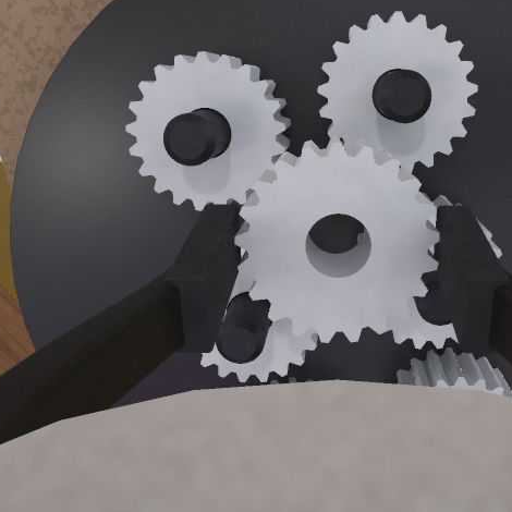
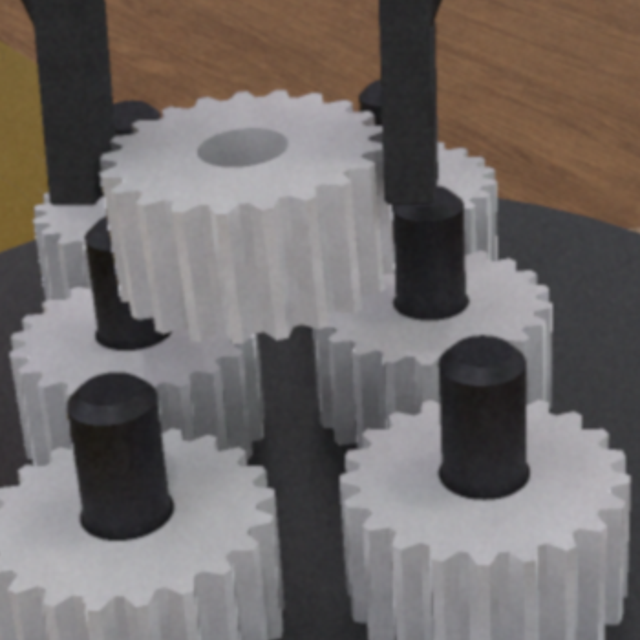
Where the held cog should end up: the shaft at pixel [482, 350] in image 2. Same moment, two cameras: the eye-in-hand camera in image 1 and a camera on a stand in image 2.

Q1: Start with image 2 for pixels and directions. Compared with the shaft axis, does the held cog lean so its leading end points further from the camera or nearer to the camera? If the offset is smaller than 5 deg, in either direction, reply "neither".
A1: neither

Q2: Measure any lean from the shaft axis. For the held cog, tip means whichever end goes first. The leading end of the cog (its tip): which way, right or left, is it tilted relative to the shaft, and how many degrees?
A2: Right, 2°

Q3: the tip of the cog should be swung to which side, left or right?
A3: left

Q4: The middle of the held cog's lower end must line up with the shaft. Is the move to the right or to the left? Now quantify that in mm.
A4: 35.1 mm right

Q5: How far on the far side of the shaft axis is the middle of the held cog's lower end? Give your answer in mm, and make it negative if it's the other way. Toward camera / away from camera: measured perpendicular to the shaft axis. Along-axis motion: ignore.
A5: 25.8

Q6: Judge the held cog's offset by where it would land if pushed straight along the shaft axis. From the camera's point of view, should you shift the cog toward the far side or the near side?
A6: The near side
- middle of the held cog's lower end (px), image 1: (336, 226)
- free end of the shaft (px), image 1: (187, 140)
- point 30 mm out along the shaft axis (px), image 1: (153, 153)
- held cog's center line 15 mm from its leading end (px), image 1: (337, 238)
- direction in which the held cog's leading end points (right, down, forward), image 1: [-0.04, -0.19, 0.98]
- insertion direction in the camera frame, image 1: [-0.02, -0.21, 0.98]
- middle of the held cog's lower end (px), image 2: (257, 269)
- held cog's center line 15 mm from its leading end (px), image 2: (248, 189)
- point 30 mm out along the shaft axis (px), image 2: (478, 173)
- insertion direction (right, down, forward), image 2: [0.04, 0.90, 0.43]
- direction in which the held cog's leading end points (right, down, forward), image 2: [0.07, 0.89, 0.45]
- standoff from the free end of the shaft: 2.6 mm
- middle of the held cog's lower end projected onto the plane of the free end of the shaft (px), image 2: (258, 283)
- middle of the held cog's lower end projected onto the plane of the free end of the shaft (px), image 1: (336, 223)
